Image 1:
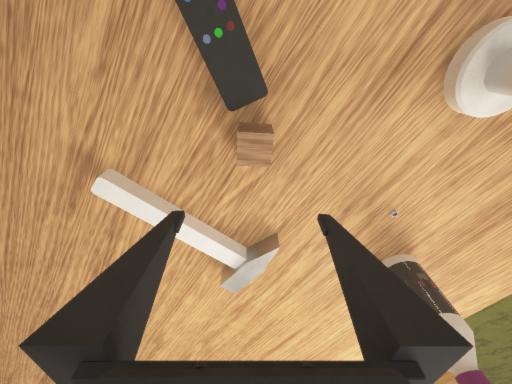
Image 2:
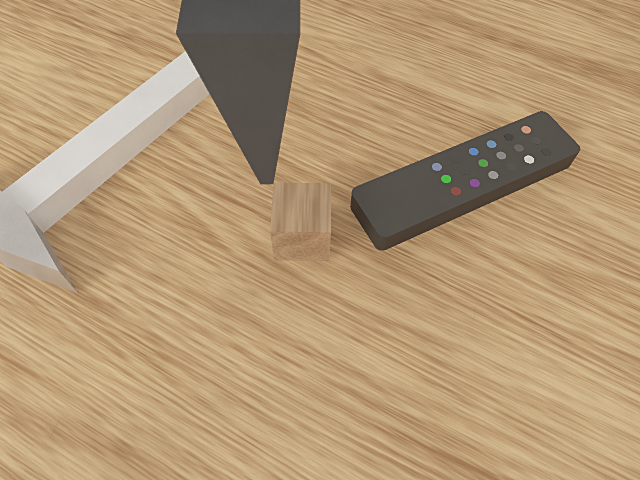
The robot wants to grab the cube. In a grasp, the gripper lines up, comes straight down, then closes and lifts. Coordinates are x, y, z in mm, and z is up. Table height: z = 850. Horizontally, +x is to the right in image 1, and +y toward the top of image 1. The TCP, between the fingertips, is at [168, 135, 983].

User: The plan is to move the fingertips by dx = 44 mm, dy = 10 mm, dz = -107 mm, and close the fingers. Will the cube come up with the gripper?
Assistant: No

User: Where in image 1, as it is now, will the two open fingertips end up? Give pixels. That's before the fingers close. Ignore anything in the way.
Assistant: [247, 146] and [334, 149]

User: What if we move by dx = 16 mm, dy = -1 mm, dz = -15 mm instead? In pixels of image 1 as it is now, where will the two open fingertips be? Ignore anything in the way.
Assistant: [210, 202] and [332, 205]

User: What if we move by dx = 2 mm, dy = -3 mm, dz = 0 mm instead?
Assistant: [188, 216] and [319, 219]

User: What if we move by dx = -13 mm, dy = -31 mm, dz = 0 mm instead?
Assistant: [174, 245] and [295, 247]

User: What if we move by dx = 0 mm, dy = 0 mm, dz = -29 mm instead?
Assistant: [193, 193] and [309, 196]

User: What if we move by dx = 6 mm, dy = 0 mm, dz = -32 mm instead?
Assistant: [202, 190] and [315, 193]

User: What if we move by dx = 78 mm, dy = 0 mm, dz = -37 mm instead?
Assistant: [286, 186] and [395, 189]

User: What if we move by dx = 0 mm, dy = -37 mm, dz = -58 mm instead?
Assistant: [204, 208] and [298, 210]

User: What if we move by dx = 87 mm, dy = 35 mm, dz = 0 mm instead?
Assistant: [311, 168] and [455, 172]
